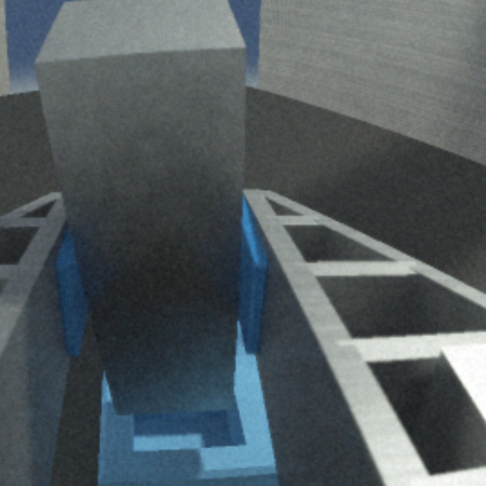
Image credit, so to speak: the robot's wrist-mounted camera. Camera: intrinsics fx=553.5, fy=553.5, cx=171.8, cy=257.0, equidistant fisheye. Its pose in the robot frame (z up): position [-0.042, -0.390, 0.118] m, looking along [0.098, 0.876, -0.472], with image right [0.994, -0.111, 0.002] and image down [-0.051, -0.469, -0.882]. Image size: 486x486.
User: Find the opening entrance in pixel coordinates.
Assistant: [184, 409]
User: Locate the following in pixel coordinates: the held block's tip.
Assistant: [172, 365]
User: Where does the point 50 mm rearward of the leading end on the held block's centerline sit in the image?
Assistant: [154, 173]
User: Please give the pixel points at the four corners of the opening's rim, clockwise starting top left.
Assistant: [130, 377], [230, 372], [246, 445], [131, 451]
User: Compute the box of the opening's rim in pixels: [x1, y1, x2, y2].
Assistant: [130, 372, 246, 451]
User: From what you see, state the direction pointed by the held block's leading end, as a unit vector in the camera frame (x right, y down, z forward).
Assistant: [0.05, 0.73, 0.68]
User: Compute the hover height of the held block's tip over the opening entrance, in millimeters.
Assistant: 14.0 mm
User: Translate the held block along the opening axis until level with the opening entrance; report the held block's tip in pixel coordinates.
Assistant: [172, 411]
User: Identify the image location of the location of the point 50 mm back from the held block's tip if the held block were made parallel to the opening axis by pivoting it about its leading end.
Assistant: [173, 138]
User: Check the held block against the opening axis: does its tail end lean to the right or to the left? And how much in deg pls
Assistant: Left, 3°
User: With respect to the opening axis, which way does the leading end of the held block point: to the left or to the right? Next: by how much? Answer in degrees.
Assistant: Right, 3°
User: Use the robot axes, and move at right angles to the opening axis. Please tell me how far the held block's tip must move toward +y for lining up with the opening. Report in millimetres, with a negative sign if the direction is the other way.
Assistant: +0.5
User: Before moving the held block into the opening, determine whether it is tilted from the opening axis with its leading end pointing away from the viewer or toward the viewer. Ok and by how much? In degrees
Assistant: Away, 15°
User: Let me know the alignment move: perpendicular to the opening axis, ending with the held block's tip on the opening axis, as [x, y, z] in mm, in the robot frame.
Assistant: [3.0, 0.5, 0.0]
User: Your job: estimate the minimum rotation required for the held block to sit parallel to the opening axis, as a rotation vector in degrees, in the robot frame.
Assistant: [-15, 5, 0]
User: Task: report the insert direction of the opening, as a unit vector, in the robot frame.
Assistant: [0.00, 0.00, -1.00]
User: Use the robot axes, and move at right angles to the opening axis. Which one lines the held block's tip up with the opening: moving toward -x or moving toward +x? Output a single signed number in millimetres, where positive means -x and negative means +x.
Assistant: -3.0
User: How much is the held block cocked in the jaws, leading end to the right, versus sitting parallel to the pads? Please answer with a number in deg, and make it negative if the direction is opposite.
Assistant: +4
